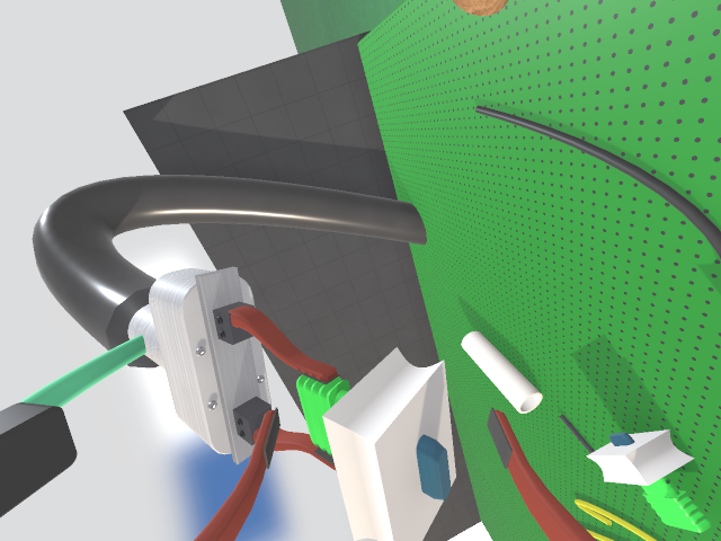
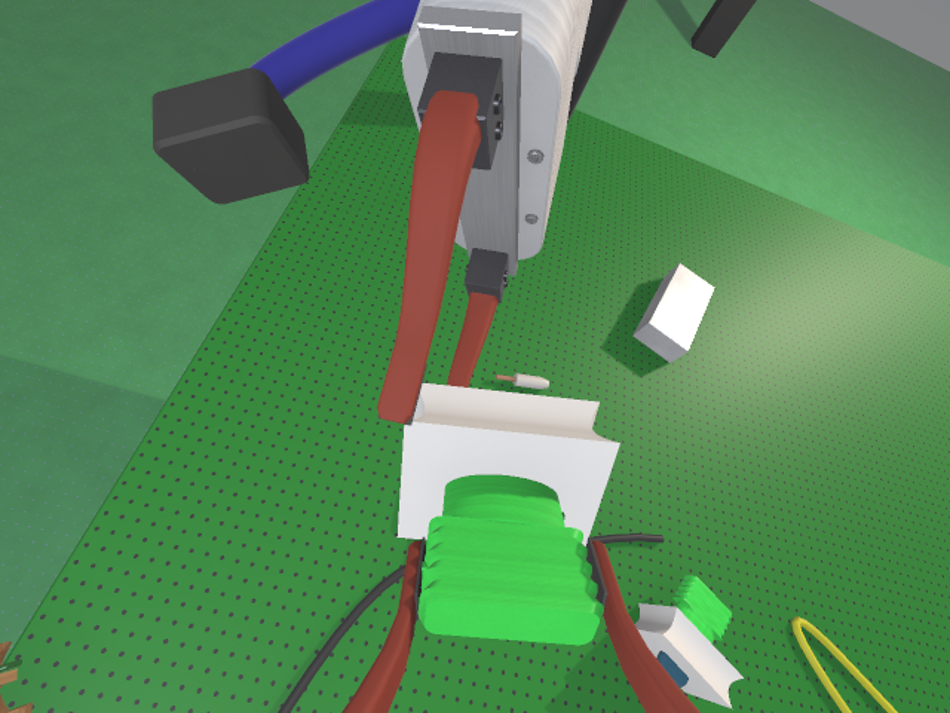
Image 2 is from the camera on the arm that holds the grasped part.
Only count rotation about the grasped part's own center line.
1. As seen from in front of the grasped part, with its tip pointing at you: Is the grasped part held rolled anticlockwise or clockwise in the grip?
anticlockwise
